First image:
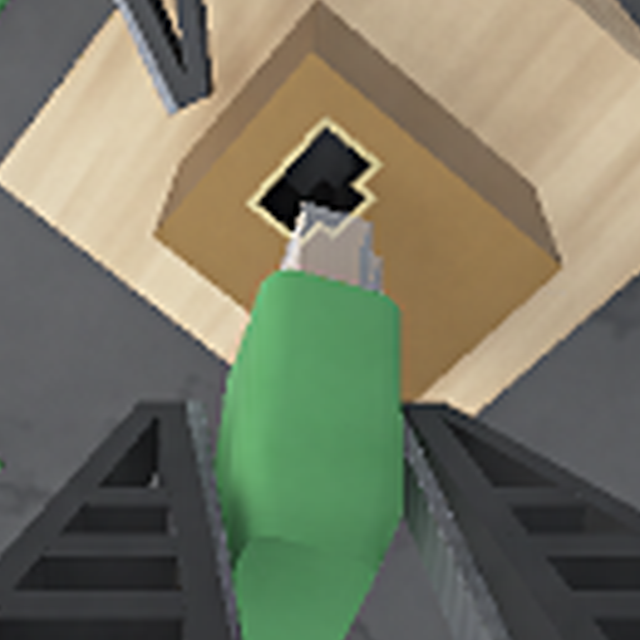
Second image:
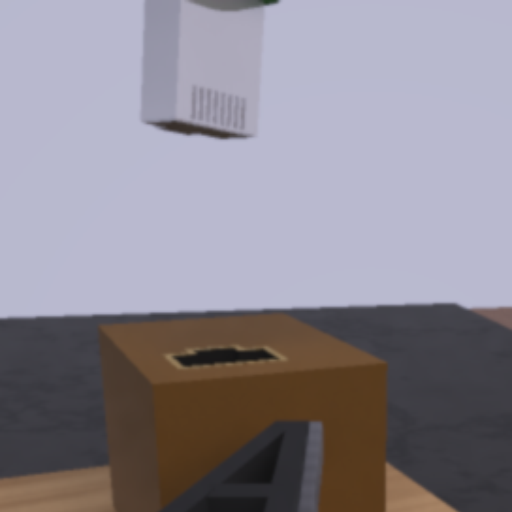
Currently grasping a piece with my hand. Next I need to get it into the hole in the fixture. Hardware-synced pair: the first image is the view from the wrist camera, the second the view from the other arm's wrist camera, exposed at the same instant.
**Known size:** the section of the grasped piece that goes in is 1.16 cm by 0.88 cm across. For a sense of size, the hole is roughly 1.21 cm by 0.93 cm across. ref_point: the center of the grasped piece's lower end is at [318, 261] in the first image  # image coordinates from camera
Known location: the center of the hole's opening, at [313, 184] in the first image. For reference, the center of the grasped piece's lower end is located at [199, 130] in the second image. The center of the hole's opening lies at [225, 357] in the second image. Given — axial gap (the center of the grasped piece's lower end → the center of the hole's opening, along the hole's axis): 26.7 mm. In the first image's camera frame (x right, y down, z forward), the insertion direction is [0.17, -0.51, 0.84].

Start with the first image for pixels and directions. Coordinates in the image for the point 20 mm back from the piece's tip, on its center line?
[308, 382]
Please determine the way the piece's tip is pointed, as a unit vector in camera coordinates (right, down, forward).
[0.18, -0.63, 0.76]
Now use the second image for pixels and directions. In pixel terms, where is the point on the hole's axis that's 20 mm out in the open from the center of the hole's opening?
[218, 190]
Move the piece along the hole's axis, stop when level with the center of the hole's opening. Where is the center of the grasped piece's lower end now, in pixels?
[210, 358]
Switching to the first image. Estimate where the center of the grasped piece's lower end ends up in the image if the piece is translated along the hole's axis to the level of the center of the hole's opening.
[324, 172]
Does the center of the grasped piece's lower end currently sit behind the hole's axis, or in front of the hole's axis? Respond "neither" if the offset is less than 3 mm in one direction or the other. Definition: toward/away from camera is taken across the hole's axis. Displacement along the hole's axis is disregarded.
neither
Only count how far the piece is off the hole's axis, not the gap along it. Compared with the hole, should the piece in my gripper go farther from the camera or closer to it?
It should go farther from the camera.
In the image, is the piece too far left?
No
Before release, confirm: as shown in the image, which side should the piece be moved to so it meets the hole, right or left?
Left
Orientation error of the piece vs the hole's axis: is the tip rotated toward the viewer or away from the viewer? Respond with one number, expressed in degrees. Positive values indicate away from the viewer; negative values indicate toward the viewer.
-8
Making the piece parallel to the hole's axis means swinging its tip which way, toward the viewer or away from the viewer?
Away
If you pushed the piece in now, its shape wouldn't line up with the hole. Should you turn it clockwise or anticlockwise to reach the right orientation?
Turn it clockwise.
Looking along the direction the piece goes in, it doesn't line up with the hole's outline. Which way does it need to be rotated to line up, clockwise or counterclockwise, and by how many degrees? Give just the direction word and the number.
clockwise 24
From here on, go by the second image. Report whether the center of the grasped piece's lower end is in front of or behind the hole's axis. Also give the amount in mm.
0.5 mm in front
